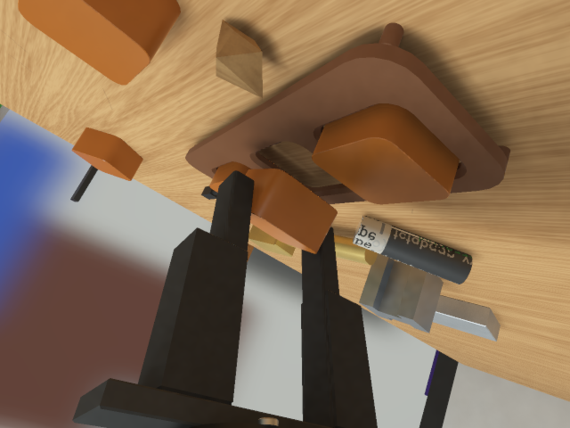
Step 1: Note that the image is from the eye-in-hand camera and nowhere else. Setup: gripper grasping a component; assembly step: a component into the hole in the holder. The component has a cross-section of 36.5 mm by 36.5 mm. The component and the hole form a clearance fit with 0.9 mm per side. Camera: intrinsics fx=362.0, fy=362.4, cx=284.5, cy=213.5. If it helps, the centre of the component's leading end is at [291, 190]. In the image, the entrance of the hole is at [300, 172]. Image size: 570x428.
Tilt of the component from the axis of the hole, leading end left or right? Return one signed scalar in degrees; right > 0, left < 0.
+6
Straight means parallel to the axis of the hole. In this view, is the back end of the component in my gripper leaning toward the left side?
Yes
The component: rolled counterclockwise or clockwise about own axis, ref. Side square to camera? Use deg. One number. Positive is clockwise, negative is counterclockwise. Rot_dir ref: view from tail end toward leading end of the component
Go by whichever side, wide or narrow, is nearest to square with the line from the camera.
+27
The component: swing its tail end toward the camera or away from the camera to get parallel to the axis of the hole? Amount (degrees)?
toward, 6°
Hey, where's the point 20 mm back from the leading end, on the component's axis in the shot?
[270, 228]
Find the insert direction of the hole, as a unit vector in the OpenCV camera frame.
[0.38, -0.89, 0.27]
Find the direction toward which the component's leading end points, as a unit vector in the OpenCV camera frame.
[0.48, -0.86, 0.17]
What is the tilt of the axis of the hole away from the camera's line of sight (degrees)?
67°
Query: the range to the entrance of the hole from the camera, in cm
16.9 cm
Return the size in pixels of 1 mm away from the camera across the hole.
0.8
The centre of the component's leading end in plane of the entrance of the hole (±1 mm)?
no
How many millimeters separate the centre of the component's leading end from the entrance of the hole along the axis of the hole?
9.7 mm
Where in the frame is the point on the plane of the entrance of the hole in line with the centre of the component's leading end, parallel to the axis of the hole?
[299, 172]
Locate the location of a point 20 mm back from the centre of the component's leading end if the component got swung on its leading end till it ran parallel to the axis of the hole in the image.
[274, 229]
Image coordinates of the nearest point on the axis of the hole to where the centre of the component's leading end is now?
[292, 190]
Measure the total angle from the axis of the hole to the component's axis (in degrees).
8°
